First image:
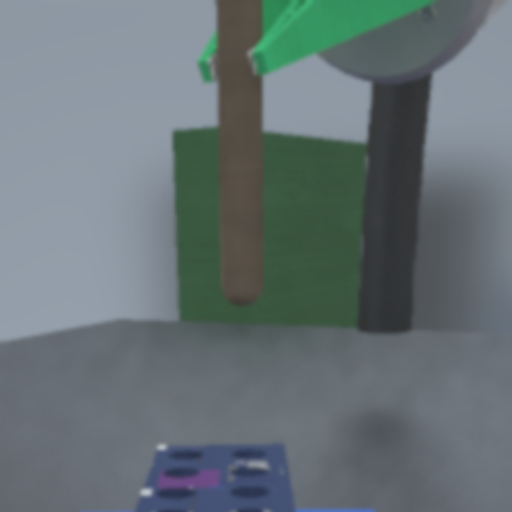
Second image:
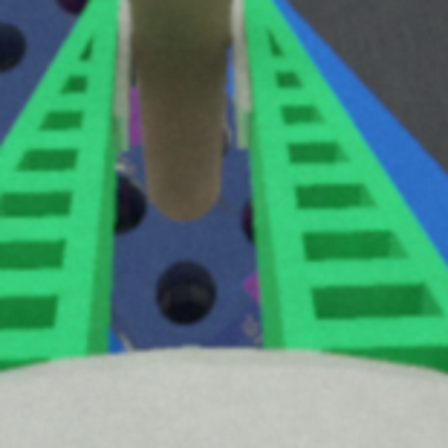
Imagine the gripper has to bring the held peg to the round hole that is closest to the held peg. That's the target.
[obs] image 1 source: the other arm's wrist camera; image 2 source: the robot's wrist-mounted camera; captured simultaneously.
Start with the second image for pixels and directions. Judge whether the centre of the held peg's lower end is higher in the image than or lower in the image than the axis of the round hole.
higher
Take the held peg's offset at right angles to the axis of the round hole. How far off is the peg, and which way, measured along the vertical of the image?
3.0 mm toward the top
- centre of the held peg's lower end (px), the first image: [242, 306]
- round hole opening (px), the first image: [249, 491]
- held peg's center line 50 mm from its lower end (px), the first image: [240, 125]
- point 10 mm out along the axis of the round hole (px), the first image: [249, 462]
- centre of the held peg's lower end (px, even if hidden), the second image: [183, 193]
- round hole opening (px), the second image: [185, 292]
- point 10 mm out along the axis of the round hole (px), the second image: [185, 281]
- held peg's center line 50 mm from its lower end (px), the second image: [182, 83]
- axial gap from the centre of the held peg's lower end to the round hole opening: 60.3 mm
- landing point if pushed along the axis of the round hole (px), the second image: [185, 278]
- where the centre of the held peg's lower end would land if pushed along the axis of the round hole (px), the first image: [244, 494]
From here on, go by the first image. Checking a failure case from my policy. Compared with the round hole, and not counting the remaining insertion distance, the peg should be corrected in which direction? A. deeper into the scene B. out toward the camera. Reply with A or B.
A
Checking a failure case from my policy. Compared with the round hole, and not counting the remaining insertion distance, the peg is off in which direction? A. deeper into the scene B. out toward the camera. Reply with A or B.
B
